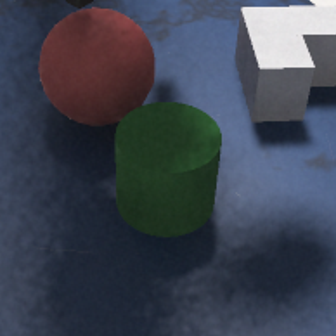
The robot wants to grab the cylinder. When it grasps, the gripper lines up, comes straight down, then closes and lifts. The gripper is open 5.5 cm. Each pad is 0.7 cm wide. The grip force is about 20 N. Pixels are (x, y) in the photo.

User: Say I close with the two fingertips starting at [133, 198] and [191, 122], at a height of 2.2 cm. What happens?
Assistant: It's held firmly, and lifts cleanly.
